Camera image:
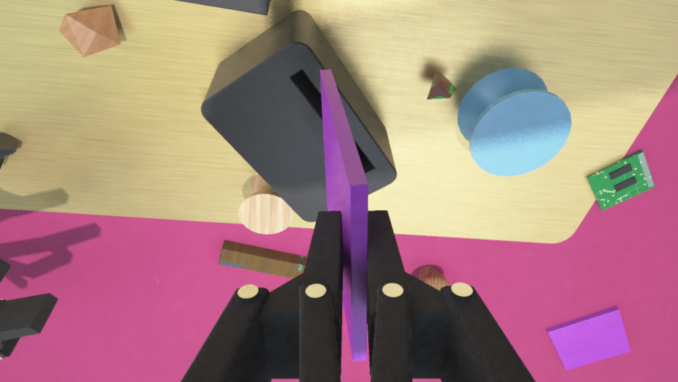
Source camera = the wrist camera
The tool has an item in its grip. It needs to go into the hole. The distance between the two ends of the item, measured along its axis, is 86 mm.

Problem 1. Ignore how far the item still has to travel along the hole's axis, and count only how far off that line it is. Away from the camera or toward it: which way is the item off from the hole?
toward
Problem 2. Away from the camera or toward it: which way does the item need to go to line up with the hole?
away
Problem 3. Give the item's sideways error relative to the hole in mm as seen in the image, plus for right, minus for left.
-3.9 mm
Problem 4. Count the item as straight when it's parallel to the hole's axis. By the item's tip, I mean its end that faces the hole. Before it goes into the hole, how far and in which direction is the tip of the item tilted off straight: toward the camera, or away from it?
6° away from the camera
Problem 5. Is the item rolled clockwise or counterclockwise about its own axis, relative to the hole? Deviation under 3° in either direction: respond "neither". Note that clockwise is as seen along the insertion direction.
Clockwise
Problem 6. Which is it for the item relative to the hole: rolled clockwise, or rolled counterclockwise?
Clockwise
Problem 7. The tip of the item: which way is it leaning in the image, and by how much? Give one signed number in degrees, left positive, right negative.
4°
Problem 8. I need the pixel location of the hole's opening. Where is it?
(336, 126)
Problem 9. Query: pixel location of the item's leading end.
(328, 144)
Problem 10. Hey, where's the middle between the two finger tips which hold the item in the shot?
(353, 239)
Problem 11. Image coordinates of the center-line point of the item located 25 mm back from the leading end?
(335, 173)
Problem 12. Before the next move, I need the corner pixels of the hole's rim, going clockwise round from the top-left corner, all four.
(290, 77), (302, 70), (374, 168), (364, 174)
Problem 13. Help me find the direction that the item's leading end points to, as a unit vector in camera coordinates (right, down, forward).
[-0.12, -0.54, 0.83]
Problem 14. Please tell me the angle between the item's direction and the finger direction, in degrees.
9
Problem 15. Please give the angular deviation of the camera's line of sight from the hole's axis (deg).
31
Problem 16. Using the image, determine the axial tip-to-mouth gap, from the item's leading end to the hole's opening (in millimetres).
30.6
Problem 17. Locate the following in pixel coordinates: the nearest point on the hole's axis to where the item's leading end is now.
(338, 162)
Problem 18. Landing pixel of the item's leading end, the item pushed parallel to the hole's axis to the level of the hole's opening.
(327, 110)
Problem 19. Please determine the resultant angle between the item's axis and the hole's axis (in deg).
7
